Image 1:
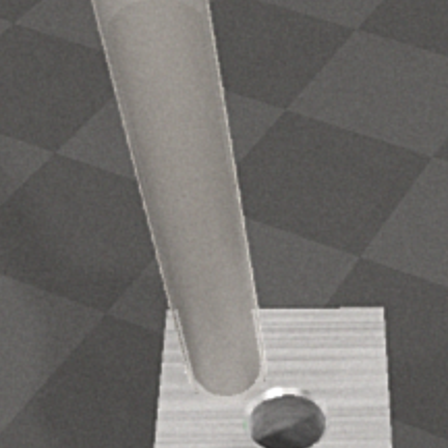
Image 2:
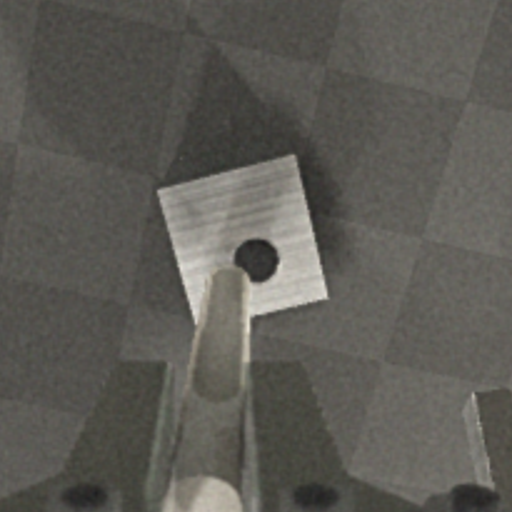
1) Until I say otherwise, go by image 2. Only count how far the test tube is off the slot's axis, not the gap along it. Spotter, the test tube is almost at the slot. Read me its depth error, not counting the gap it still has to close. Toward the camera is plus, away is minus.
-2.6 mm
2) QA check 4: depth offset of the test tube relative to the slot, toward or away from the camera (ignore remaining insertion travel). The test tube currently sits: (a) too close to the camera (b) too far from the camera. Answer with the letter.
b
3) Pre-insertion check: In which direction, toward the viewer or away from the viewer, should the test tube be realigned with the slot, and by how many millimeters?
Toward the viewer, 2.6 mm
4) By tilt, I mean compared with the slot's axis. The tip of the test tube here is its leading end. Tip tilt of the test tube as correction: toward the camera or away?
As correction, the tip should be tilted 3° away from the camera.
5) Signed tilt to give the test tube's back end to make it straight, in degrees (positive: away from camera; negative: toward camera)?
-3°
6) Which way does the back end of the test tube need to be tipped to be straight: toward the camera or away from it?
The back end needs to be tipped toward the camera.
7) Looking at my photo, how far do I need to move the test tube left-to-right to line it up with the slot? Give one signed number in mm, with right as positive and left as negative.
+6.2 mm
